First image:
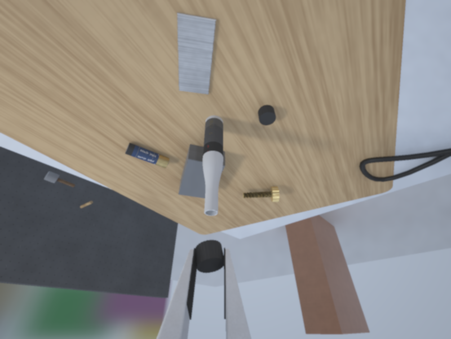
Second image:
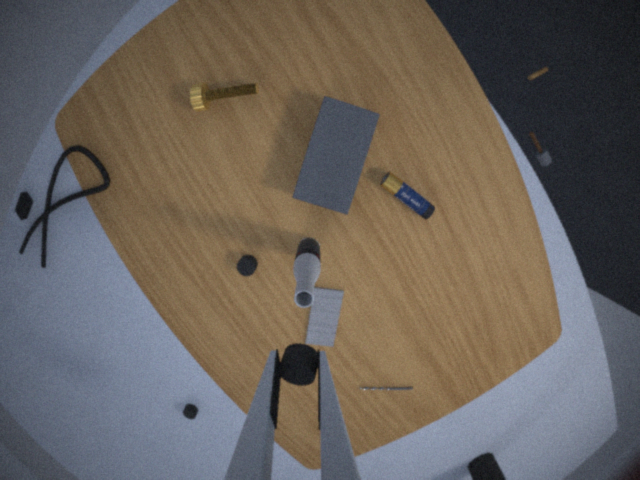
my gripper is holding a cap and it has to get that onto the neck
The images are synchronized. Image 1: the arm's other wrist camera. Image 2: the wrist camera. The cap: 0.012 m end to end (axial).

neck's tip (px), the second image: [303, 299]
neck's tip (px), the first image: [211, 212]
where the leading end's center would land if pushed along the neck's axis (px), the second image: [304, 323]
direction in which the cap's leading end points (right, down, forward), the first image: [-0.20, -0.61, 0.77]
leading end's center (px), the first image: [208, 247]
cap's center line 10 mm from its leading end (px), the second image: [297, 371]

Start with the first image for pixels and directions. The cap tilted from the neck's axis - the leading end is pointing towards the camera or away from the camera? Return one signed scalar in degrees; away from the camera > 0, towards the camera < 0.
15

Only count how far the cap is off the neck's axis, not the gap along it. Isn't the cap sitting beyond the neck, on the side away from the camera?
No

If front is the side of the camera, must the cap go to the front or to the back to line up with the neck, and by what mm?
To the back, 15.0 mm.
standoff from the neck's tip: 30.9 mm

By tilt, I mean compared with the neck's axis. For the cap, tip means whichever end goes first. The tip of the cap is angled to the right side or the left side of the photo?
It is angled to the left side.
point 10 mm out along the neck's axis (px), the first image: [210, 225]
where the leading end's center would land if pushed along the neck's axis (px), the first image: [210, 203]
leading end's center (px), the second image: [302, 355]
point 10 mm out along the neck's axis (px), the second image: [303, 307]
